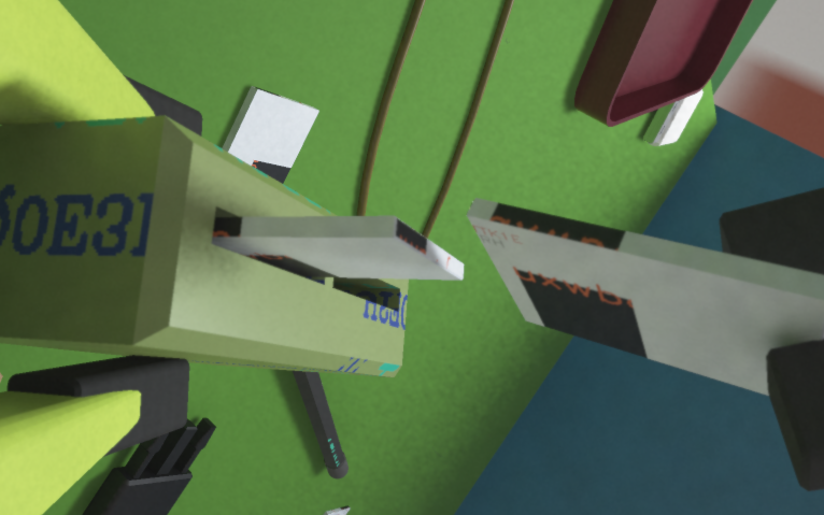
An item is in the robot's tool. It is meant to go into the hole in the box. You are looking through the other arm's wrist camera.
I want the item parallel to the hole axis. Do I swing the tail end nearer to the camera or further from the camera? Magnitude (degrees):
Further, 12°
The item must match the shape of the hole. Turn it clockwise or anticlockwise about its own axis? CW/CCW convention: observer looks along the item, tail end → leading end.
Anticlockwise
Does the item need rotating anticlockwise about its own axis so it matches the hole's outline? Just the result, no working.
Yes
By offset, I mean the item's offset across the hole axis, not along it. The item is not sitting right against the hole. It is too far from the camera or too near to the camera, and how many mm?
Too near to the camera, by 24 mm.
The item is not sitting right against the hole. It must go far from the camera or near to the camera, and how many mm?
Far from the camera, by 24 mm.
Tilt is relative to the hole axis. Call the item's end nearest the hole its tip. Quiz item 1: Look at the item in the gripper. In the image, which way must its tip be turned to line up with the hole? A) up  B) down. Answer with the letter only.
B
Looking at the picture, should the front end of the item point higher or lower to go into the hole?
lower
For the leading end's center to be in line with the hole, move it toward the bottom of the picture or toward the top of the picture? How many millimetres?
Down, 3 mm
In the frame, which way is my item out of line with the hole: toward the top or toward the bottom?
top
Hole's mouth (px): (370, 288)
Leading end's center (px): (501, 265)
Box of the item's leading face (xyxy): [464, 197, 531, 320]
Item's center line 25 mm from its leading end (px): (738, 330)
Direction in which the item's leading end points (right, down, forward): [-0.83, -0.24, 0.51]
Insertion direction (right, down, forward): [-0.94, -0.02, 0.33]
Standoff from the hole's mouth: 26 mm
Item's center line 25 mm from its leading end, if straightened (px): (749, 269)
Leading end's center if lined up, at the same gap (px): (539, 293)
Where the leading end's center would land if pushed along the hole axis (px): (294, 262)
